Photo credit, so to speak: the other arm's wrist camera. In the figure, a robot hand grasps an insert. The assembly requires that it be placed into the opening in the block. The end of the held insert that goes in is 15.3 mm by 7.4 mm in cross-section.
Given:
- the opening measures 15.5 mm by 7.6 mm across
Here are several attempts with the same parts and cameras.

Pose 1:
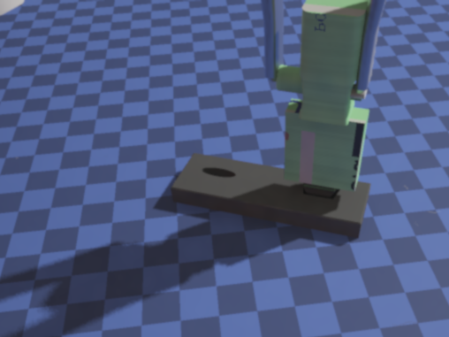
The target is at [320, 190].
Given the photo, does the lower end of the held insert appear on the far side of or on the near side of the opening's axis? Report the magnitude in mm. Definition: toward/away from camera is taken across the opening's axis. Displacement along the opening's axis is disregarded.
0.0 mm

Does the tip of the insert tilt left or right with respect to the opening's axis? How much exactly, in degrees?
0 deg

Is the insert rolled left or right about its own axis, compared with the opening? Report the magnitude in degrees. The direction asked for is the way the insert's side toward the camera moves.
0 deg

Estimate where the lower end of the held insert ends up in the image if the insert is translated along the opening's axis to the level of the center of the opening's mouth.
[320, 190]

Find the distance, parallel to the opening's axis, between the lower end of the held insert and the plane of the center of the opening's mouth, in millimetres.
0.2 mm

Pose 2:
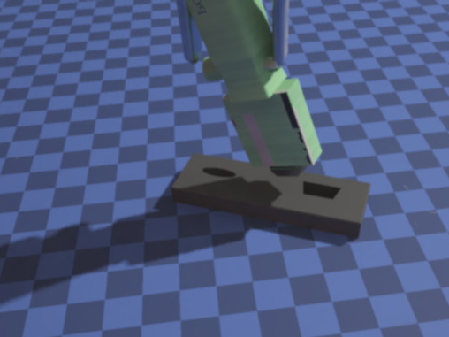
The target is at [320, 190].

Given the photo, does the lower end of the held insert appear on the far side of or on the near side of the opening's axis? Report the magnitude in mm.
far side, 2.4 mm

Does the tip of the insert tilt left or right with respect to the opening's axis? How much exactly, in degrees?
right, 20 deg

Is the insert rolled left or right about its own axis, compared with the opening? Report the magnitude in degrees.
left, 10 deg

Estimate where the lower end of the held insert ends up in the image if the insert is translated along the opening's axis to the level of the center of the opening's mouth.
[290, 185]

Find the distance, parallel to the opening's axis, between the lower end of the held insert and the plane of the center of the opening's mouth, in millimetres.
6.6 mm

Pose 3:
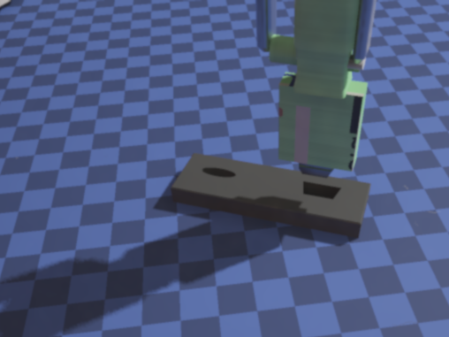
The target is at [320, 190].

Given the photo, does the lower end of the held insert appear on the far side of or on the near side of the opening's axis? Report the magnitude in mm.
near side, 1.9 mm

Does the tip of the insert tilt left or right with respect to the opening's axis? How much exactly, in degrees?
0 deg

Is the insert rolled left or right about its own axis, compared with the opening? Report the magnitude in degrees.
0 deg

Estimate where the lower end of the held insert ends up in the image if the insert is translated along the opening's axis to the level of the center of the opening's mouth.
[314, 193]

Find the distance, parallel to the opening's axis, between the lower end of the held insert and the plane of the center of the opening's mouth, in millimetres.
10.6 mm

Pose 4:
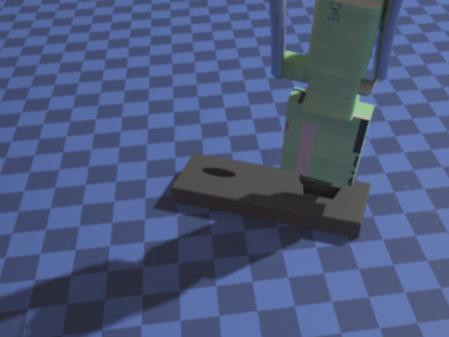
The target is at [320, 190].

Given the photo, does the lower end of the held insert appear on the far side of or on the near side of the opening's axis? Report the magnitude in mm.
near side, 2.3 mm

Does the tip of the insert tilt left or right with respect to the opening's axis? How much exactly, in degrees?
left, 5 deg

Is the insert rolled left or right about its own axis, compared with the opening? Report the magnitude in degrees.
left, 1 deg

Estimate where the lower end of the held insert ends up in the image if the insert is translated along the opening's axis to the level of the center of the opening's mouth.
[314, 193]

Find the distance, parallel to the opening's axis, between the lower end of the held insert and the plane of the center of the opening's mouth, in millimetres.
5.4 mm

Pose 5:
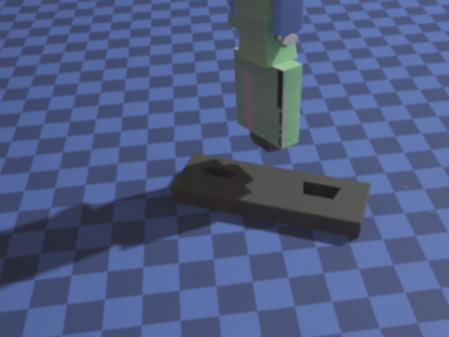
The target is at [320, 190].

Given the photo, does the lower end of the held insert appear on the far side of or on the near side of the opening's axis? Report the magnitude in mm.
far side, 14.2 mm

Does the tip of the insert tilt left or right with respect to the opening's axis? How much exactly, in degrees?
left, 1 deg

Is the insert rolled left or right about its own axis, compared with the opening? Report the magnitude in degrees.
left, 33 deg

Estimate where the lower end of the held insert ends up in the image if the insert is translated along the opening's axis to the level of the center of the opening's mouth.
[267, 166]

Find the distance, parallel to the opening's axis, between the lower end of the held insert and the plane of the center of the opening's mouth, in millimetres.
10.1 mm

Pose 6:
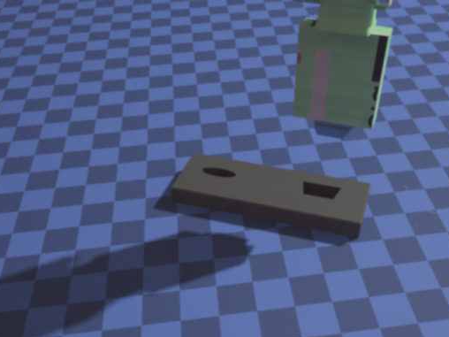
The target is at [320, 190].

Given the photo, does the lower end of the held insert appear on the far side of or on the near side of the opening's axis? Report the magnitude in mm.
near side, 0.5 mm

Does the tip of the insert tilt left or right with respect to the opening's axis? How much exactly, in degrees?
left, 2 deg

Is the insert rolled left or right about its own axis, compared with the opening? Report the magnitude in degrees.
left, 2 deg

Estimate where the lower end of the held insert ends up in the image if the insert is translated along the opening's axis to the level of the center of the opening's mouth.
[326, 191]

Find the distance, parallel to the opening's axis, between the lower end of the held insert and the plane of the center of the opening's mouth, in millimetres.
26.3 mm

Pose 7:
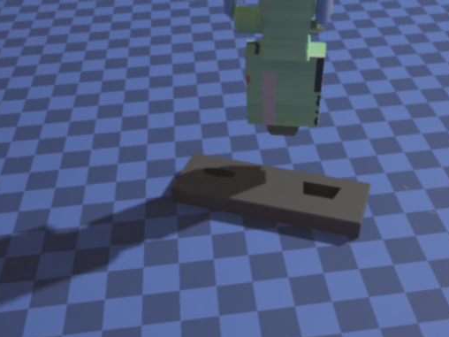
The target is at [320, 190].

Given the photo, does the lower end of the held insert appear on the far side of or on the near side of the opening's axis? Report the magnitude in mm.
far side, 19.4 mm

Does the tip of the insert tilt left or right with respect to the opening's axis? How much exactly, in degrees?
left, 1 deg

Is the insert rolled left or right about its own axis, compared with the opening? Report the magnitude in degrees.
right, 12 deg

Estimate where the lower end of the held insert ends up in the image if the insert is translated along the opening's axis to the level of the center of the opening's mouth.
[282, 158]

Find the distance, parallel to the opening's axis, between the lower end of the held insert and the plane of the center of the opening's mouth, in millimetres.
13.5 mm

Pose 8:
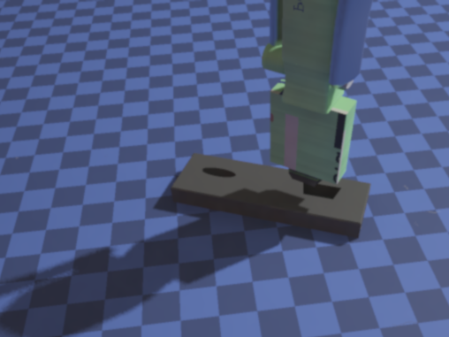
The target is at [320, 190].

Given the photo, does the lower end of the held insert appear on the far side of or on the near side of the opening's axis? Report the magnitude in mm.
near side, 1.4 mm

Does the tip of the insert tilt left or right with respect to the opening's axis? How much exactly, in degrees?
left, 1 deg

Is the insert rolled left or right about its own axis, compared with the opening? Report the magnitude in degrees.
left, 12 deg

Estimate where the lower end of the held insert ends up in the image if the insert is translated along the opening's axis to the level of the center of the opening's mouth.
[305, 191]

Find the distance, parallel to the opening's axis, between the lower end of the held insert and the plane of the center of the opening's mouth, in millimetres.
6.8 mm
